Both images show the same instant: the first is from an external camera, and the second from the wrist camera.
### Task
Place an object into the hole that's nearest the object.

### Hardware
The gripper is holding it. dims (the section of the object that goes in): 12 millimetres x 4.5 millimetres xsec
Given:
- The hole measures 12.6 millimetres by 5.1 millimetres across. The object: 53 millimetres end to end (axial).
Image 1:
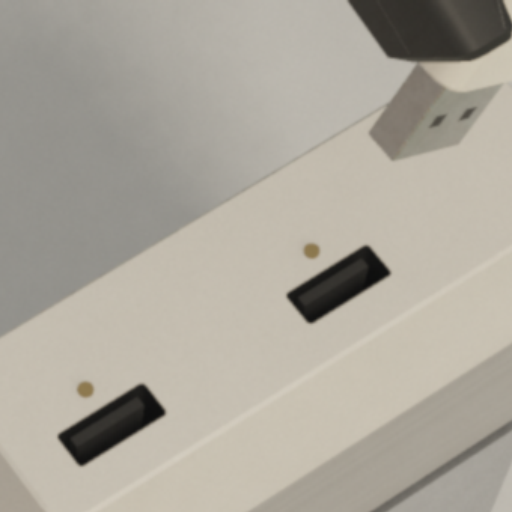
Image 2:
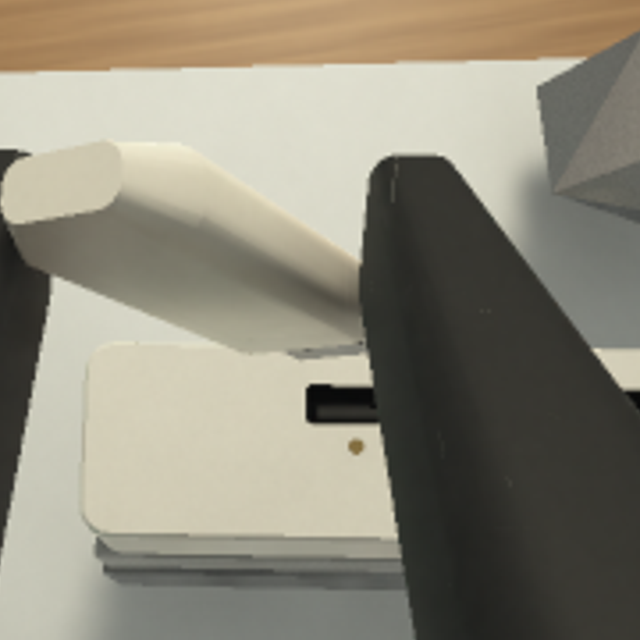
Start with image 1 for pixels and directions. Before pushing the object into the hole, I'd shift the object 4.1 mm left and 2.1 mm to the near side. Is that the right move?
No. Tilt the object's top 18° left and 24° to the near side, pivoting on its leading end. Then make that move, and slide it straight in.

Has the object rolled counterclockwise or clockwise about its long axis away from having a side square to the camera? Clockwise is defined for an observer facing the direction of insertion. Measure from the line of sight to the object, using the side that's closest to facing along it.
Clockwise
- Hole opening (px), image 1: (338, 284)
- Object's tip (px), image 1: (413, 139)
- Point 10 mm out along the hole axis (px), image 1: (348, 242)
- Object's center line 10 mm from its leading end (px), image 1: (460, 74)
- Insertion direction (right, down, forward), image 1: [-0.01, 0.43, 0.90]
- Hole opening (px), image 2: (355, 404)
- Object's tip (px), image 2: (350, 335)
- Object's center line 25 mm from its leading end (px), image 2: (240, 277)
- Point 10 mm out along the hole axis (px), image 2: (365, 390)
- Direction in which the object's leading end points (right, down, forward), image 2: [0.50, 0.27, 0.82]
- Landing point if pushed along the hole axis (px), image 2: (322, 390)
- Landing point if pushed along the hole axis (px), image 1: (375, 277)
